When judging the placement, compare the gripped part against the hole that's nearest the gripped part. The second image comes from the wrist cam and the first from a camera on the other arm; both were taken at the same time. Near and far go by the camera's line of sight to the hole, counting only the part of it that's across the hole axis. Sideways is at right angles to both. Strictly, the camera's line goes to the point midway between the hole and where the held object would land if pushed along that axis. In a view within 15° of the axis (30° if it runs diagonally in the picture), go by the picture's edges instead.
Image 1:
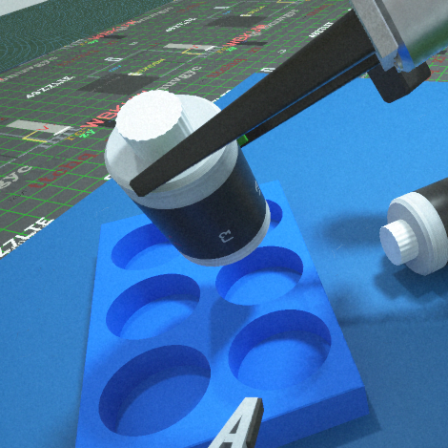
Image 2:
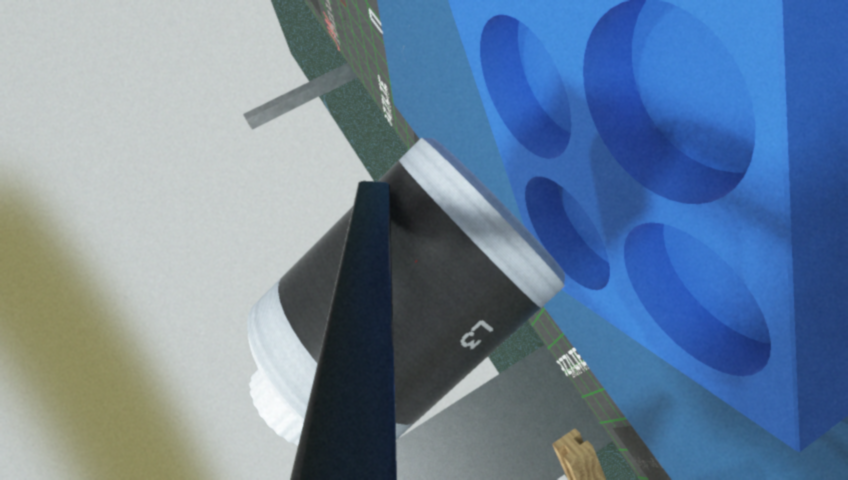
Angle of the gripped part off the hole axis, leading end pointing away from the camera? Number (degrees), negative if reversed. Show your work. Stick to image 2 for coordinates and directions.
If it were straight, the gripped part would be seen about 71° from end-on
It's seen about 87° from end-on
Its back end leans 87 - 71 = 16° away from the camera, so its leading end points towards the camera
=> -16

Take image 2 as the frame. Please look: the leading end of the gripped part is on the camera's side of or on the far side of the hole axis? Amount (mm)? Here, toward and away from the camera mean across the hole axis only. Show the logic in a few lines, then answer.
Image 2: leading end at (497, 206), hole at (655, 109)
Image 1: leading end at (223, 225), hole at (259, 273)
Let g be the gap along the axis, d the offset away from image 2's camera, and s the offset downward in image 2
s ≈ 1.4 mm
In image 2 it looks 40.0 mm out along the axis: 0.79 g + 0.61 d = 40.0
In image 1 it looks -9.5 mm across the axis (right is positive): -0.9 d + 0.44 s = -9.5
Solving: g = 42.0 mm, d = 11.2 mm
=> far side, 11.2 mm
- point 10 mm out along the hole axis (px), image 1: (255, 260)
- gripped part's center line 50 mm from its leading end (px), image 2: (354, 342)
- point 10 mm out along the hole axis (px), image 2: (622, 128)
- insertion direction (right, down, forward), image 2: [0.86, -0.49, 0.17]
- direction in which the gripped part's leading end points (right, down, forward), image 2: [0.72, -0.69, -0.11]
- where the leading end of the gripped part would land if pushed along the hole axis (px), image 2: (632, 129)
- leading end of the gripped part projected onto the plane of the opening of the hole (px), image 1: (245, 285)

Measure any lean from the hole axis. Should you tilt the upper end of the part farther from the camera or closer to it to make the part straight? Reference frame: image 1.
farther
